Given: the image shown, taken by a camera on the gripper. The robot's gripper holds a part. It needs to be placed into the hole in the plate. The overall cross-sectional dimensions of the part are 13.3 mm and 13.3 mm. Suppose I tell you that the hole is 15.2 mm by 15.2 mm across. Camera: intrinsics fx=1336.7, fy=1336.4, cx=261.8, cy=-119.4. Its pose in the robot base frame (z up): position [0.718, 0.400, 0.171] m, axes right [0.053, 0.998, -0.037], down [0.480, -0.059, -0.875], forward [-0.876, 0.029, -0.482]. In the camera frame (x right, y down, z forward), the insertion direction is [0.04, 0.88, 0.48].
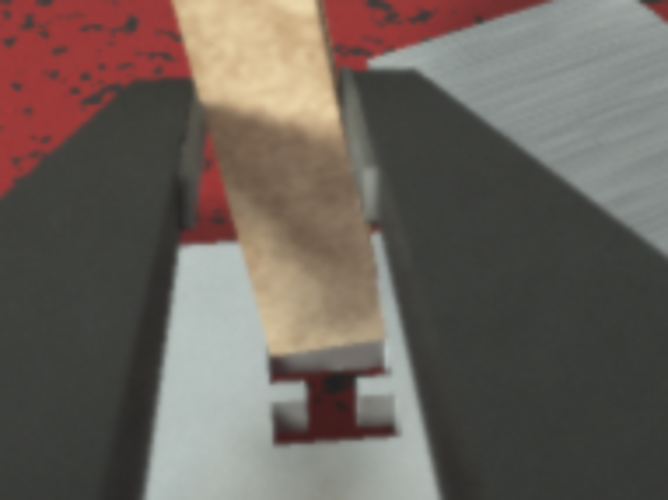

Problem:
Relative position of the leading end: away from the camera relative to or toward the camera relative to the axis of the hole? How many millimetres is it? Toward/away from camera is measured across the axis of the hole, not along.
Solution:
1.0 mm away

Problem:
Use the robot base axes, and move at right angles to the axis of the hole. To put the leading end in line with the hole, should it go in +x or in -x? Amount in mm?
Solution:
1.0 mm +x

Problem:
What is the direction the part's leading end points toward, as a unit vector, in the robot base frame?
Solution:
[0.00, 0.16, -0.99]

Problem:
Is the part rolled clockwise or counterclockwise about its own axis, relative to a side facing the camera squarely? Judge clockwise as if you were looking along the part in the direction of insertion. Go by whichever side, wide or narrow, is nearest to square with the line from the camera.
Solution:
Clockwise

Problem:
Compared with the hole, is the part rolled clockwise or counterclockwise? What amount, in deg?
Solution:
2° clockwise

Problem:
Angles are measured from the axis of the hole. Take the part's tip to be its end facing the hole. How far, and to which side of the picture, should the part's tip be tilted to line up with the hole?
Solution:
9° to the left

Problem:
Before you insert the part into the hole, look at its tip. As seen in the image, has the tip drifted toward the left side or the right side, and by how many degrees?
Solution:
The right side, 9 degrees

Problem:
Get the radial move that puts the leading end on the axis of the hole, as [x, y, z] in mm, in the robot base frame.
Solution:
[1.0, 0.5, 0.0]

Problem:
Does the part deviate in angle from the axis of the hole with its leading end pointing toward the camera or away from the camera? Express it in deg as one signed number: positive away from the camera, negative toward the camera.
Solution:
1

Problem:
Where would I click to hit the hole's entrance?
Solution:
(331, 388)

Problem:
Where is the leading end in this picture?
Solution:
(325, 305)

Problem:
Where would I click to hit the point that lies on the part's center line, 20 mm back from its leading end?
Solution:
(294, 178)

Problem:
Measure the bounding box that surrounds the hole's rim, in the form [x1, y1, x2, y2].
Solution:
[267, 337, 399, 445]

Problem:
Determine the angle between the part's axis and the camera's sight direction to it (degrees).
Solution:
44

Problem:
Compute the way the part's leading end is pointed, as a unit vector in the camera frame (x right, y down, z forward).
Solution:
[0.19, 0.86, 0.48]

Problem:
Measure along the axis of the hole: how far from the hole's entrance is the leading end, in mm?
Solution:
13.1 mm

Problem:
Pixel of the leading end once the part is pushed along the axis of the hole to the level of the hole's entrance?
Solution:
(327, 382)
